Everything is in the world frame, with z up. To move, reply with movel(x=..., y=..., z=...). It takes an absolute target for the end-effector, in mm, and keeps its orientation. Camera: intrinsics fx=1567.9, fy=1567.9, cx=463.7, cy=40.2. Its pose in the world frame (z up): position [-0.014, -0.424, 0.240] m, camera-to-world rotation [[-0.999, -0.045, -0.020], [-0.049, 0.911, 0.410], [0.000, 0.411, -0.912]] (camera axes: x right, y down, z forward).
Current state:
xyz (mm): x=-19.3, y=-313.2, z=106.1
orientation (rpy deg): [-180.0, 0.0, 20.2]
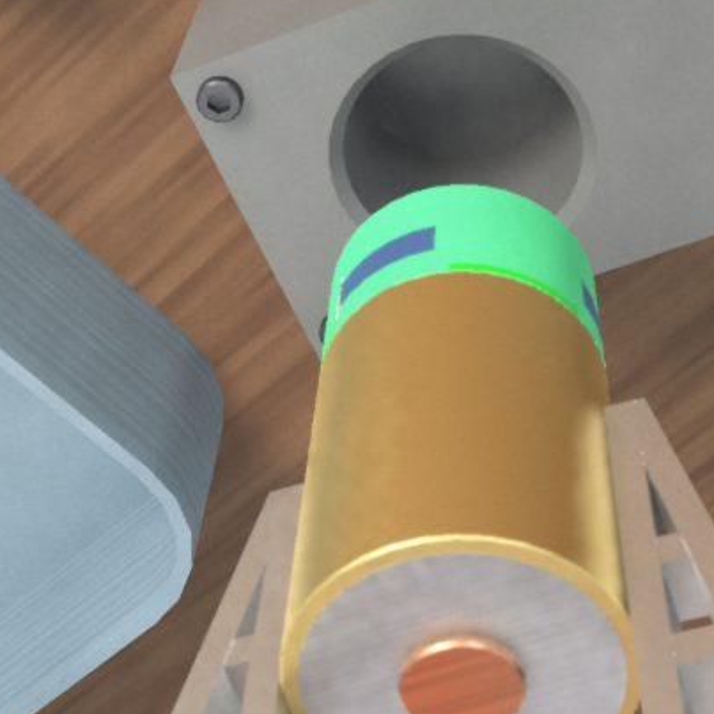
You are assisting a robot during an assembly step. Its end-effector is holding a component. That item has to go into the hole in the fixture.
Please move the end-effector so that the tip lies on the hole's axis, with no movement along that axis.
movel(x=-19.2, y=-313.2, z=106.1)
